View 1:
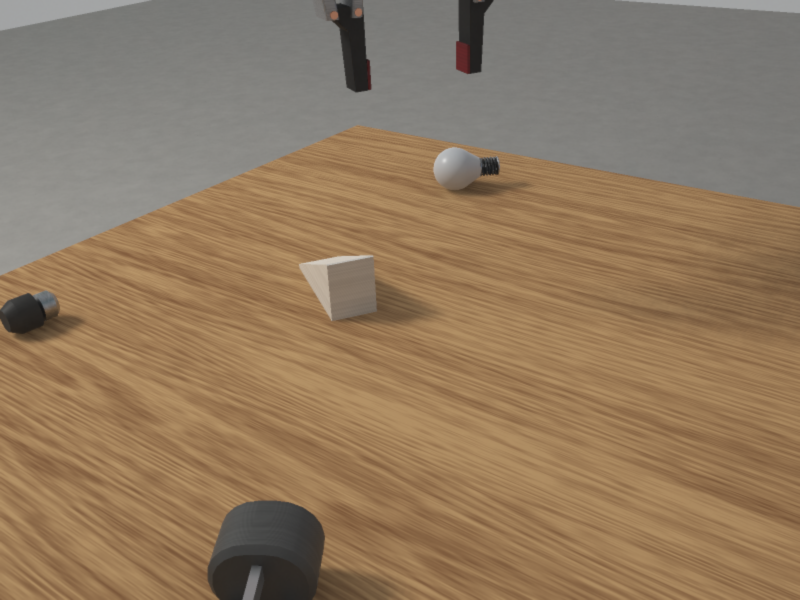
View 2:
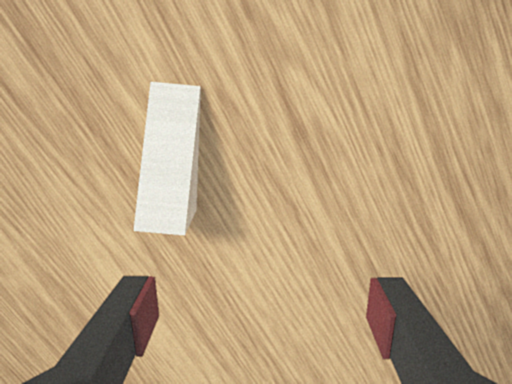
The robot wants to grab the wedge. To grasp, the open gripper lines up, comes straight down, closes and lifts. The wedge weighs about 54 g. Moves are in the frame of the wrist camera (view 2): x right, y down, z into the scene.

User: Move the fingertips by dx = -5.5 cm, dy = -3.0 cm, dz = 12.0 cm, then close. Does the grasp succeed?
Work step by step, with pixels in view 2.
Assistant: Open fingertips: (124, 196) and (226, 196)
Their height above the table: 1.9 cm
Way in: clear.
The fingers overlap it by 1.9 cm from their tips.
Width at the pads: 3.1 cm
Once gripped, the pads press on it head-on.
Weight: about 54 g
Center of mass: (170, 172), 1.5 cm horizontally from the middle of where it's gripped
The pads can hold that.
Answer: Yes.
